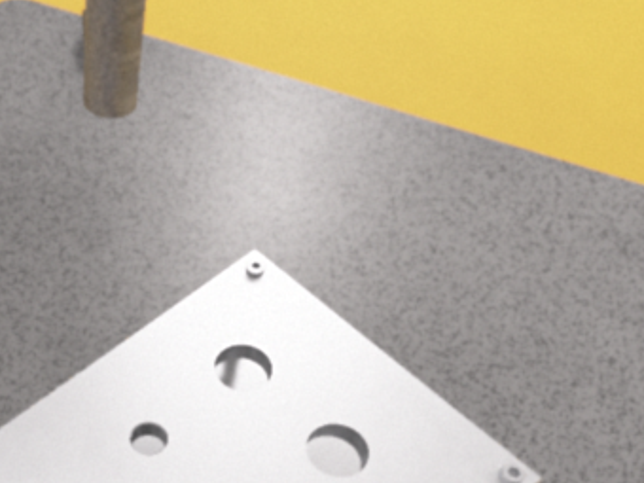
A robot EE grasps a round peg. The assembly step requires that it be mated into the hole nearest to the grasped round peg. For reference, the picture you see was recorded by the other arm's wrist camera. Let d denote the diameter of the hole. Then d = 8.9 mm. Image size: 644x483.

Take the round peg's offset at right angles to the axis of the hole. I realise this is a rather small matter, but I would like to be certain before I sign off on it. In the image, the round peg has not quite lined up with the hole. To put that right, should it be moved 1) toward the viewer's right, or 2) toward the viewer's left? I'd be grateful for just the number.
1
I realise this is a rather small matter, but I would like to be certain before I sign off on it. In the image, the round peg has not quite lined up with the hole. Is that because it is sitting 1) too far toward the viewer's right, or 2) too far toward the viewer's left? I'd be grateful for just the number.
2
